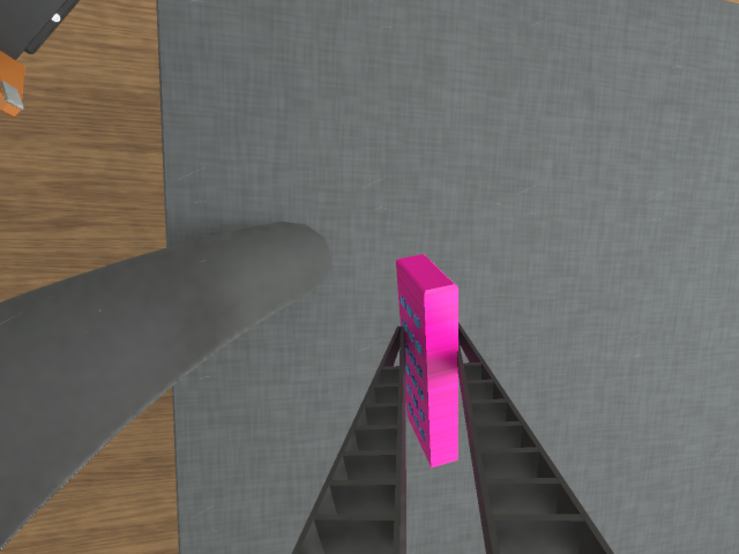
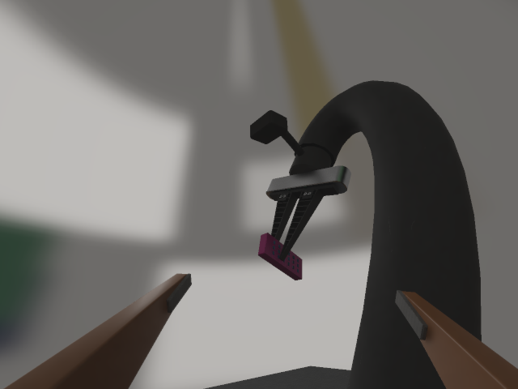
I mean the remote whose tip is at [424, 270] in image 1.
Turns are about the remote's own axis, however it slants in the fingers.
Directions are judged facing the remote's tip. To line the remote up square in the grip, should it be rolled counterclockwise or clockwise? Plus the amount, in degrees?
Clockwise, 19°

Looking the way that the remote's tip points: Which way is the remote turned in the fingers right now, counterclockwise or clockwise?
Clockwise

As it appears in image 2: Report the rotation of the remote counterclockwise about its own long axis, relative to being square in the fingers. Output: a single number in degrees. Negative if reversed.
19

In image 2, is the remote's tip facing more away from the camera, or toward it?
Toward
